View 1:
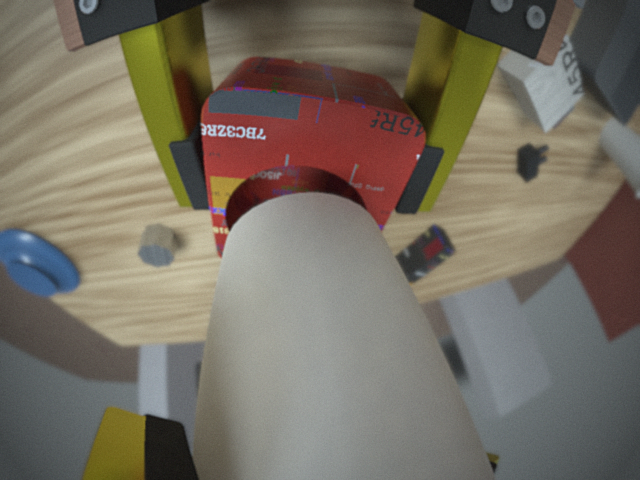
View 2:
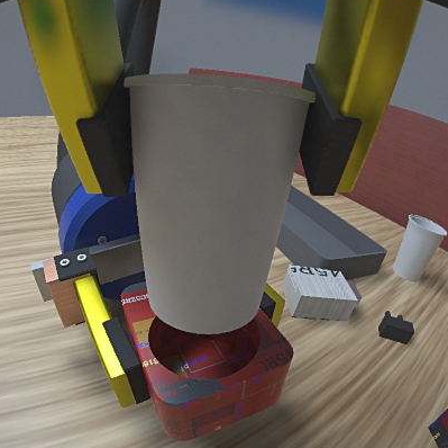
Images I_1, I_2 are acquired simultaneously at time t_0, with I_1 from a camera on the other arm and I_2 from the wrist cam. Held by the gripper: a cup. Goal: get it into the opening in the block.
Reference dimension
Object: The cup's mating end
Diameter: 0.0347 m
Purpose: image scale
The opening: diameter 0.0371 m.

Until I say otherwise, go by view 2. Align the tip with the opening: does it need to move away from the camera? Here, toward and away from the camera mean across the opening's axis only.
No
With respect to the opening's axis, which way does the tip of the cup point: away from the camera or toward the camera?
Toward
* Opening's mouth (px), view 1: [295, 224]
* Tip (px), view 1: [304, 257]
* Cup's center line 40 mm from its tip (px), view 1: [334, 453]
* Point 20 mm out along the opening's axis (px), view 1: [294, 293]
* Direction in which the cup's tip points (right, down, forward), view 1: [-0.14, -0.71, 0.69]
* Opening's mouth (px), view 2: [204, 333]
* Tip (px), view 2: [204, 297]
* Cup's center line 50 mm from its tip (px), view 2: [216, 132]
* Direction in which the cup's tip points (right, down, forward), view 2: [-0.09, 0.93, 0.36]
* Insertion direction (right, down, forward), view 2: [-0.05, 0.88, 0.47]
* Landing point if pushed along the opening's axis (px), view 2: [204, 324]
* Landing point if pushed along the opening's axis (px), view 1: [304, 215]
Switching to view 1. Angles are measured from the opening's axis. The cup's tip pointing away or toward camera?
away
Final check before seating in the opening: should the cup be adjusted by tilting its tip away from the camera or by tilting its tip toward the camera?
It should be adjusted by tilting its tip 4° toward the camera.
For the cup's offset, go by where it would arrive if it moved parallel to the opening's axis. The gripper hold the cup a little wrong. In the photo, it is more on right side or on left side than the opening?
Right side
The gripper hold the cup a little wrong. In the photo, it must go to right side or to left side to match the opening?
Left side
